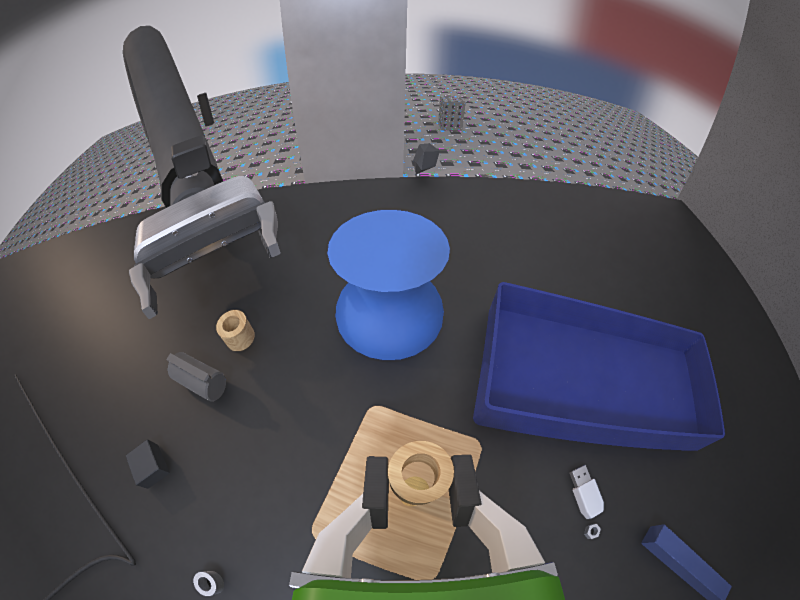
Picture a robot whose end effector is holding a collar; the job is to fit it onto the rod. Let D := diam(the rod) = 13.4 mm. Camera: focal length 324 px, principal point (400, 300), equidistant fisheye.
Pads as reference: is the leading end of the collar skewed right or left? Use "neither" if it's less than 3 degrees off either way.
neither
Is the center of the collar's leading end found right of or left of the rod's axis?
right
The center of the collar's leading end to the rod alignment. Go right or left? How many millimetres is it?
left, 0.9 mm
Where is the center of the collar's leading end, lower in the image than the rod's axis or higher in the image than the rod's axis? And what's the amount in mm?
higher, 5.3 mm
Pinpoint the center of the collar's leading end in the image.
(417, 477)
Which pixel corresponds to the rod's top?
(415, 489)
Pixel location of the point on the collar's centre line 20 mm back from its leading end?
(421, 471)
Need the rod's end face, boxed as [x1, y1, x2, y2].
[400, 476, 429, 503]
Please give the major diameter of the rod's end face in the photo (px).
29 px
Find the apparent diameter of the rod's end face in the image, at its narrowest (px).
27 px
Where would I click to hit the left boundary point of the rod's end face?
(400, 490)
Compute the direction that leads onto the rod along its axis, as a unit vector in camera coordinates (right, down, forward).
[-0.02, 0.62, 0.78]
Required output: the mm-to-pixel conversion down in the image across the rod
2.0
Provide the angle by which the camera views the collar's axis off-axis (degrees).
8 degrees
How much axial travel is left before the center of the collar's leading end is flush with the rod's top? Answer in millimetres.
Unclear when looking along the axis: probably 0 to 9 mm. A look from the side would settle it.
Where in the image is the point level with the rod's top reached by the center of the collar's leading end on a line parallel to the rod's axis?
(416, 479)
